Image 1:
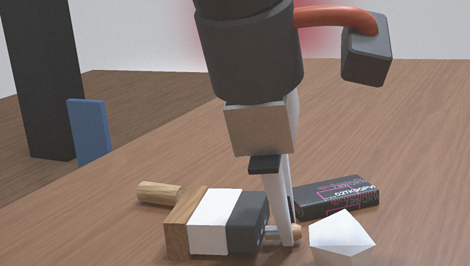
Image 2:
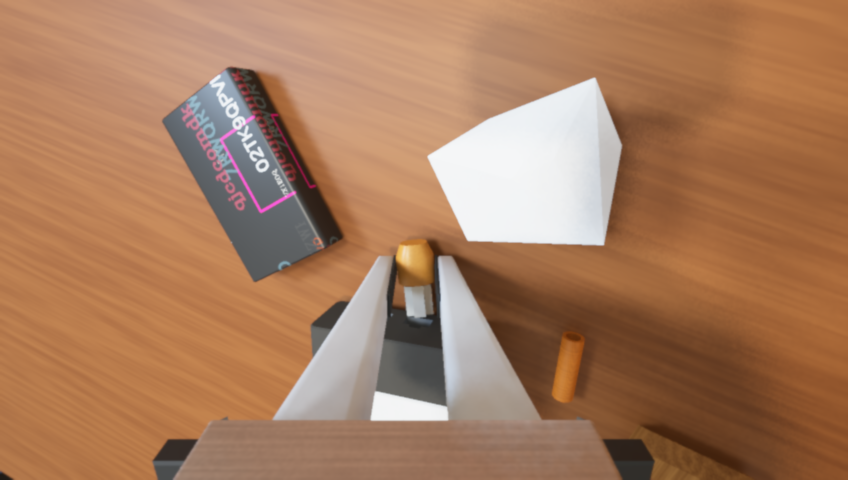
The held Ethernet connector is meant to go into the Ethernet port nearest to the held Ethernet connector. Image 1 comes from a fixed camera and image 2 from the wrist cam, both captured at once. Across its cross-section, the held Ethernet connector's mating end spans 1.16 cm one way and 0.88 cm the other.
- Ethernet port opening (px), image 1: [262, 228]
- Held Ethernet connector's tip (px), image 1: [265, 232]
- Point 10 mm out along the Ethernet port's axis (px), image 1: [273, 229]
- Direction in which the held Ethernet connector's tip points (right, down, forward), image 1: [-0.99, 0.05, 0.12]
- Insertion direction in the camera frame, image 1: [-0.97, 0.02, 0.23]
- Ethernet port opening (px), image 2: [417, 321]
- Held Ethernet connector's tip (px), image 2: [420, 312]
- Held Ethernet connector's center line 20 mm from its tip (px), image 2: [416, 270]
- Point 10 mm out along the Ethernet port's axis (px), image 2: [418, 301]
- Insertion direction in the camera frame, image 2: [-0.02, 0.96, 0.29]
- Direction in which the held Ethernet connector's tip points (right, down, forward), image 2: [0.09, 0.96, 0.26]
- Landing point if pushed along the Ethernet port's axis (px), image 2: [420, 317]
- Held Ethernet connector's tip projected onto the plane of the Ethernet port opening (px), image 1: [262, 232]
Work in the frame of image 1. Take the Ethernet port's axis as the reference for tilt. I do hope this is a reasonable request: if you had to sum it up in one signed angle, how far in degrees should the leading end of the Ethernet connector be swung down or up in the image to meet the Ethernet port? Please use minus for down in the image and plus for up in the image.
+3°
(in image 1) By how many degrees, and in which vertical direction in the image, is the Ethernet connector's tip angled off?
3° down
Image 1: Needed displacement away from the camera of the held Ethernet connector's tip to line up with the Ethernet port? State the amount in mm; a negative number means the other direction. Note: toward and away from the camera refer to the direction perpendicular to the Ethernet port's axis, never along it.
-2
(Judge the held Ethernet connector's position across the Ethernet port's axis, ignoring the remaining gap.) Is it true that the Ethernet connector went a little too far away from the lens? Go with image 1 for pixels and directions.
Yes
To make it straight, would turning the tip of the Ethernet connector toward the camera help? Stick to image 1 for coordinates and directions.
No
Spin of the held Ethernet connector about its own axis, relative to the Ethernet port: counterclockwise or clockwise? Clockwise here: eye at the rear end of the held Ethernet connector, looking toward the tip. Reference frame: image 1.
Counterclockwise
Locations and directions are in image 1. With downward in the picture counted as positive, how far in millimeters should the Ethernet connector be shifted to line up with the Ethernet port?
-4 mm
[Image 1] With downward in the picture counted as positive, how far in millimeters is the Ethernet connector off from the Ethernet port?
+4 mm
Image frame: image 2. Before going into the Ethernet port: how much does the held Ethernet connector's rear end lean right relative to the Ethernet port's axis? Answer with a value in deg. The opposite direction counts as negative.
-6
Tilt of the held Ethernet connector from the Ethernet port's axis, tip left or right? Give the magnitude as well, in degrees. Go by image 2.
6 degrees right
